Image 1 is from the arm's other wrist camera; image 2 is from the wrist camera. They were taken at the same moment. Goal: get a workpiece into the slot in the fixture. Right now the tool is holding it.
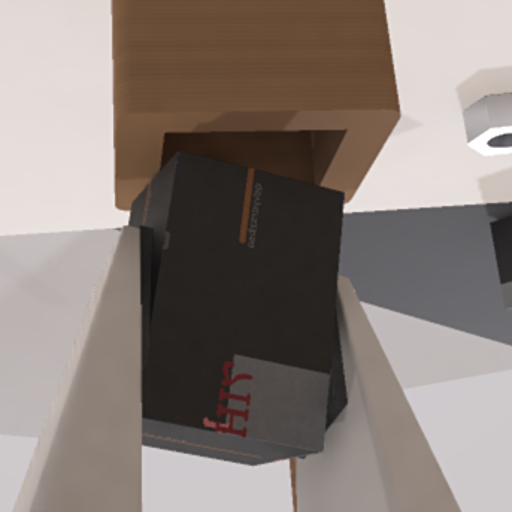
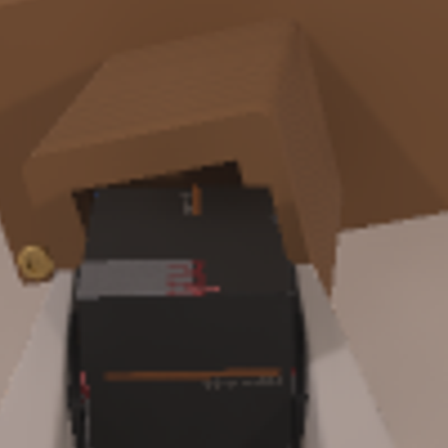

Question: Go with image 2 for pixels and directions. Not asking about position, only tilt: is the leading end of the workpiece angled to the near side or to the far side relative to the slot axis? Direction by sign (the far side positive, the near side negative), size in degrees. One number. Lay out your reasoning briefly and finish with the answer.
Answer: Leading end at (184, 266)
30 mm back along its center line: (187, 375)
If it were straight, that would be at (138, 386)
The difference has a component of 24.6 px to the near side
At about 7.28 px/mm, that's 24.6 / 7.28 = 3.4 mm
Its tail end leans asin(3.4 / 30) = 7° that way, so its leading end points to the far side
=> +7
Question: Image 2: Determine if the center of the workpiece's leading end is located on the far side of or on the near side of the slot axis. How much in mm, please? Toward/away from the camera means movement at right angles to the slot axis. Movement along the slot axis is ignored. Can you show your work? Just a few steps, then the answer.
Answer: Image 2: leading end at (184, 266), slot at (175, 253)
Image 1: leading end at (233, 196), slot at (246, 165)
Let g be the gap along the axis, d the offset away from image 2's camera, and s the offset to the right in image 2
s ≈ 1.7 mm
In image 2 it looks 1.1 mm out along the axis: 0.48 g + 0.88 d - 0.01 s = 1.1
In image 1 it looks 4.2 mm out along the axis: 0.93 g - 0.27 d - 0.25 s = 4.2
Solving: g = 4.6 mm, d = -1.2 mm
=> Near side, 1.2 mm
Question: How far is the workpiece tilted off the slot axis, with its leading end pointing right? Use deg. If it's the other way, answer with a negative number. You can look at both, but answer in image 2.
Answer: -9
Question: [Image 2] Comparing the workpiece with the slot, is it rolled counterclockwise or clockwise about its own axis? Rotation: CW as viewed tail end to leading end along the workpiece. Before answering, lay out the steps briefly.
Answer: Across its leading end, its midline runs from (99, 268) to (269, 263)
Matched to the slot, that would run from (103, 286) to (266, 245)
So it's rolled about 14° clockwise
=> Clockwise
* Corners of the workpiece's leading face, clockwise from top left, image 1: (178, 149), (345, 191), (279, 237), (132, 201)
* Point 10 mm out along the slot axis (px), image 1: (251, 234)
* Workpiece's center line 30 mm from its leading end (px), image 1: (203, 421)
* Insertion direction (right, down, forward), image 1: [-0.06, -0.90, 0.44]
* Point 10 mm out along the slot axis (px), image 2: (162, 287)
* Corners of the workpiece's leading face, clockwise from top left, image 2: (95, 188), (269, 184), (268, 338), (104, 342)
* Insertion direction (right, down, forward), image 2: [0.17, -0.31, 0.93]
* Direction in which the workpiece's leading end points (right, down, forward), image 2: [-0.01, -0.26, 0.96]
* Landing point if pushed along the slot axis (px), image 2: (190, 251)
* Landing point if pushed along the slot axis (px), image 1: (231, 165)
